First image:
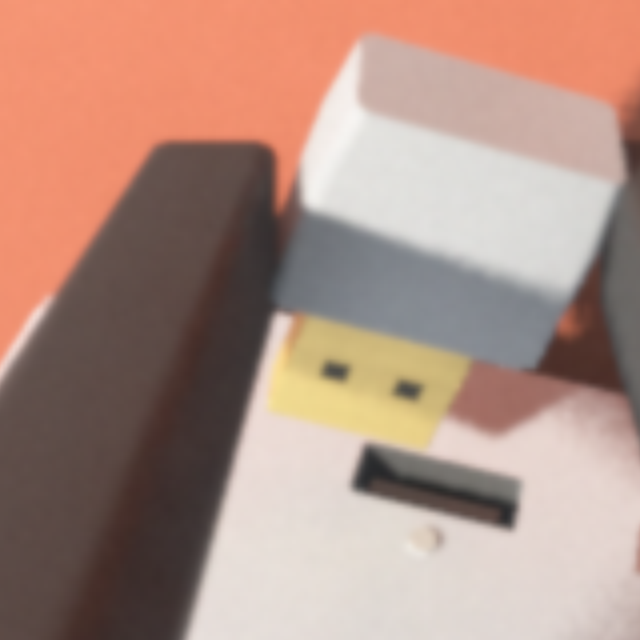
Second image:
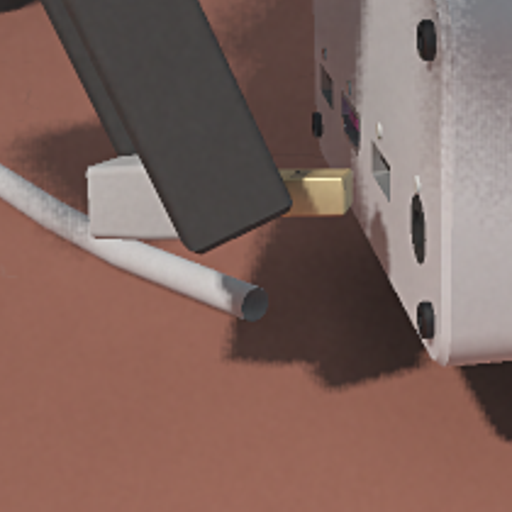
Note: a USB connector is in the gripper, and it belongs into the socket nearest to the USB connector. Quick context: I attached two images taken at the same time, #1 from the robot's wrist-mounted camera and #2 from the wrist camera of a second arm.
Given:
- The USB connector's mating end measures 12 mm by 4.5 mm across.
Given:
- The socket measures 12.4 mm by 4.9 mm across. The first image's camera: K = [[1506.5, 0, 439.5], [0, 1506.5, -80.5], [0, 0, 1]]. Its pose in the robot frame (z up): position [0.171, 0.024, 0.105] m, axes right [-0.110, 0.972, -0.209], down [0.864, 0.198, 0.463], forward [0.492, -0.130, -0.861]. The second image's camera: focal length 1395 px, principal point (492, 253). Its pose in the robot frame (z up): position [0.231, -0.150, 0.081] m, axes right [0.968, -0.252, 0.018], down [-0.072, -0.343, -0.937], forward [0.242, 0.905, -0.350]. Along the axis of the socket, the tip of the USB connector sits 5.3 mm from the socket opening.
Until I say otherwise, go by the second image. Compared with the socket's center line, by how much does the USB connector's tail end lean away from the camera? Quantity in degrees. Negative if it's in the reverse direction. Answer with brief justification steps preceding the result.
If it were straight, the USB connector would be seen about 81° from end-on
It's seen about 95° from end-on
Its tail end leans 95 - 81 = 14° away from the camera, so its tip points towards the camera
So: 14

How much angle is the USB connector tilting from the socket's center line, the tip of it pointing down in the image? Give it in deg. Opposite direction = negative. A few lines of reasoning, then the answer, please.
Tip at (348, 191)
20 mm back along its center line: (183, 194)
If it were straight, that would be at (180, 202)
The difference has a component of 7.5 px up in the image
At about 8.36 px/mm, that's 7.5 / 8.36 = 0.9 mm
Its tail end leans asin(0.9 / 20) = 3° that way, so its tip points down in the image
So: 3

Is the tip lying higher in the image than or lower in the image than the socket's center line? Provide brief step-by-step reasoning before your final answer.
Tip at (348, 191), socket at (380, 170)
Gap along the axis ≈ 5.3 mm
Pushed straight in, it lands at (391, 188)
Its miss has a component of 18.8 px down in the image
Scale that way ≈ 8.02 px/mm
Offset = 18.8 / 8.02 = 2.3 mm
So: Lower

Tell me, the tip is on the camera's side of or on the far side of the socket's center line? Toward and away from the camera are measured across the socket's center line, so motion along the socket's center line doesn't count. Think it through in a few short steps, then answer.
The second image: tip at (348, 191), socket at (380, 170)
The first image: tip at (348, 408), socket at (437, 485)
Let g be the gap along the axis, d the offset away from the second image's camera, and s the offset downward in the second image
s ≈ 2.4 mm
In the second image it looks 4.0 mm out along the axis: 0.98 g + 0.17 d = 4.0
In the first image it looks -7.2 mm across the axis (right is positive): 0.98 d - 0.22 s = -7.2
Solving: g = 5.3 mm, d = -6.8 mm
So: Camera's side

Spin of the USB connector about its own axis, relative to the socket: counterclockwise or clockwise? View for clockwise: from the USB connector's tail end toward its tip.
Counterclockwise

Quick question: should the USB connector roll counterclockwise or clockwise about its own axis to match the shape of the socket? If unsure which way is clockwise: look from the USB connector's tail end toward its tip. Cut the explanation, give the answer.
Clockwise
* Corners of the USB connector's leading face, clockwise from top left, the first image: (271, 364), (427, 404), (426, 453), (265, 413)
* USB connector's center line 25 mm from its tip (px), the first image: (468, 155)
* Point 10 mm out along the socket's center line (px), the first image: (452, 387)
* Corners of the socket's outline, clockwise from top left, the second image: (371, 138), (389, 165), (390, 203), (372, 174)
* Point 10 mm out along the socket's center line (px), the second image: (302, 175)
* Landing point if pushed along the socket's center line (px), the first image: (343, 459)
